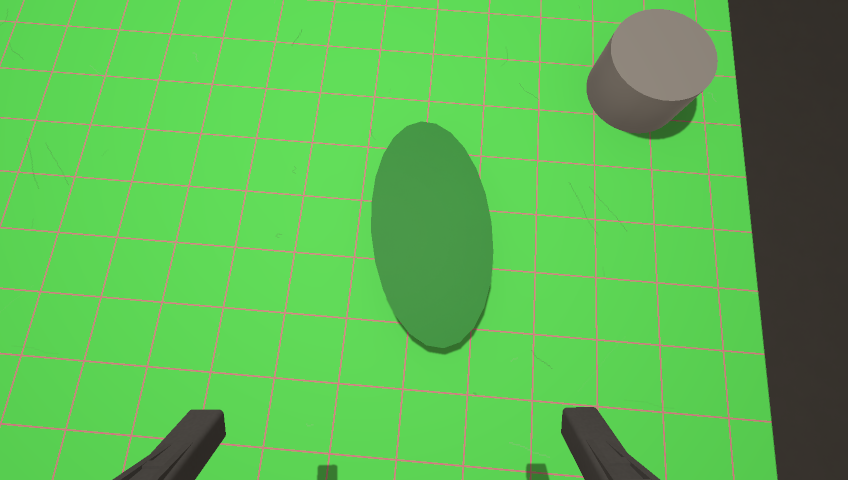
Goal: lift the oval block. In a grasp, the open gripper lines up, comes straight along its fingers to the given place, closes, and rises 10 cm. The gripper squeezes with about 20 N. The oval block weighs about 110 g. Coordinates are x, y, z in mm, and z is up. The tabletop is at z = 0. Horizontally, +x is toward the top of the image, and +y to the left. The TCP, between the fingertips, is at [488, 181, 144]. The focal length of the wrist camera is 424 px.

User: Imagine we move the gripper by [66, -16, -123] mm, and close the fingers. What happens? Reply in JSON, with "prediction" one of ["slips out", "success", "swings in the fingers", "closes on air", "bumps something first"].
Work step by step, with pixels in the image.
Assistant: Open fingertips: [358, 265] and [512, 264]
Their height above the table: 21 mm
Way in: clear.
Between the pads: nothing. They close 6 mm short of it.
Answer: {"prediction": "closes on air"}

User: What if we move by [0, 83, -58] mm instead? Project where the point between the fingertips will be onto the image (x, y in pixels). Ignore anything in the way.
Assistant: [195, 396]

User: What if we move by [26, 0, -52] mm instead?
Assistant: [403, 331]

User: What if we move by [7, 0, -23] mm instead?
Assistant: [398, 387]

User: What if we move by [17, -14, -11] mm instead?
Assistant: [442, 356]
